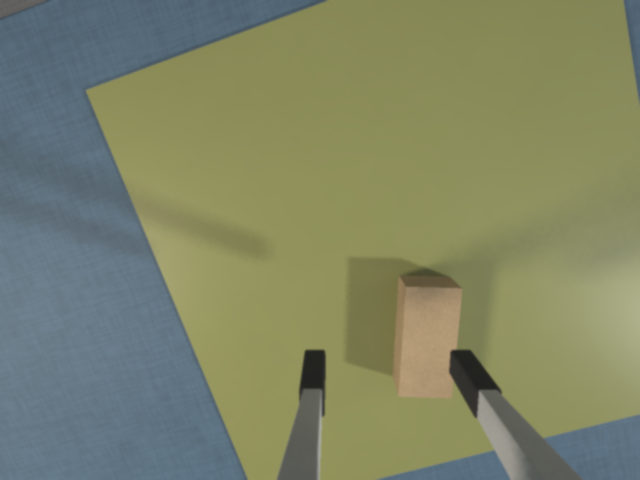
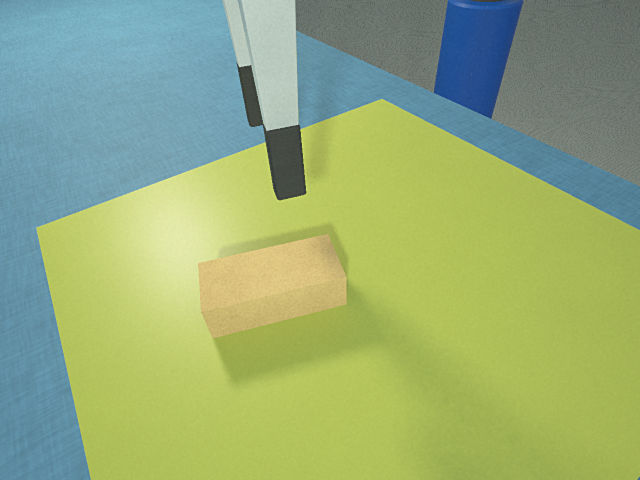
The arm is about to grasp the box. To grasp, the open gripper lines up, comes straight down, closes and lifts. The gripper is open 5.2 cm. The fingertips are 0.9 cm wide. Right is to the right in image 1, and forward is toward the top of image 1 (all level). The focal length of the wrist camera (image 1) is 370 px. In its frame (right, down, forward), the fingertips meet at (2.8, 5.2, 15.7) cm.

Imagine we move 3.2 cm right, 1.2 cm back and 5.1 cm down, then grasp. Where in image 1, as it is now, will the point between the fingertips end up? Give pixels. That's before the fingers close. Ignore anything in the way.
(430, 335)

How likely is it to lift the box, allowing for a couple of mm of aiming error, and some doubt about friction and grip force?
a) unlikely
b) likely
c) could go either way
b

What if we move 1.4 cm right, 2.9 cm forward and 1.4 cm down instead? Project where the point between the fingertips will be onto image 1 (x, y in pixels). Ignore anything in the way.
(416, 285)

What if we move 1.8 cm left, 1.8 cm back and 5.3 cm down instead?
(341, 342)
